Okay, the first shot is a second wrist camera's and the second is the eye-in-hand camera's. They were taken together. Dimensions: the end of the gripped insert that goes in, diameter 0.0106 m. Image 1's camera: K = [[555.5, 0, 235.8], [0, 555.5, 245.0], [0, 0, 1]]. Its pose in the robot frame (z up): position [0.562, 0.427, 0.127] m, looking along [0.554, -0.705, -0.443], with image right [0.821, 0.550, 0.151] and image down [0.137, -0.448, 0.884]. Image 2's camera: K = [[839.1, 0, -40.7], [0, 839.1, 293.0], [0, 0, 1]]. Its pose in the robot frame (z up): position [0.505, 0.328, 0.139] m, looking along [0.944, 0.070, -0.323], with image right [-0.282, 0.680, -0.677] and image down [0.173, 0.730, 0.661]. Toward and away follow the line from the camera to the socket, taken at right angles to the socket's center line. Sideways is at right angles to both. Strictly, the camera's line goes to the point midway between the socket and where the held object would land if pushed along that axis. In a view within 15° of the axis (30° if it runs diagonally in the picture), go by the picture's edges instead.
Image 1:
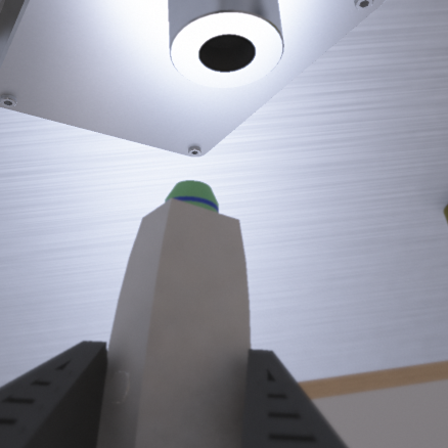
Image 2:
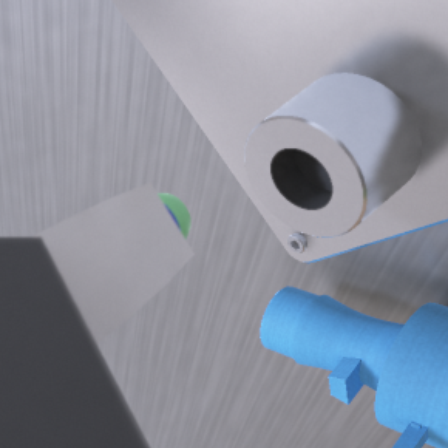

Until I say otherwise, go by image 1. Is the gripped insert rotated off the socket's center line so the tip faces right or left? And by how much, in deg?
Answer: 7° right
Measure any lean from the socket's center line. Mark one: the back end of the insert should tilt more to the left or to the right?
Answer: right
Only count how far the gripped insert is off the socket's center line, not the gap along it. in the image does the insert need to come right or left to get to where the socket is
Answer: right
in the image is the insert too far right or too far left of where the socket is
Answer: too far left
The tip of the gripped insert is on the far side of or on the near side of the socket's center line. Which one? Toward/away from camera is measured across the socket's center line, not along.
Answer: far side
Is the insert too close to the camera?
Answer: No.
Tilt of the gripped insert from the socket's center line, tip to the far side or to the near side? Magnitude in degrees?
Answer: 0°
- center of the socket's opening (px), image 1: (227, 54)
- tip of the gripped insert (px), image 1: (193, 188)
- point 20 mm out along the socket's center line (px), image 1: (234, 138)
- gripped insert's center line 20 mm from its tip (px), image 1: (184, 286)
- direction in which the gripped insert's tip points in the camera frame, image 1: [0.05, -0.94, 0.34]
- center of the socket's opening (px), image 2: (300, 179)
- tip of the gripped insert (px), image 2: (172, 214)
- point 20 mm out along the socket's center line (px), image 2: (222, 242)
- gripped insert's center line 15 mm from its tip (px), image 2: (103, 259)
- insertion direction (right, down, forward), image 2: [0.76, -0.55, 0.33]
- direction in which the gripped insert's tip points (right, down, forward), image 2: [0.77, -0.47, 0.43]
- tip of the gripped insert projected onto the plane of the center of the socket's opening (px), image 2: (286, 126)
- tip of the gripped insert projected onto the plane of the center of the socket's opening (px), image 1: (187, 71)
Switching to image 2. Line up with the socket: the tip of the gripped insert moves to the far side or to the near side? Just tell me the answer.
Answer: far side
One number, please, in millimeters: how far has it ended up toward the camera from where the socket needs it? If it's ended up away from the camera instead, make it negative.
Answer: +5.6 mm
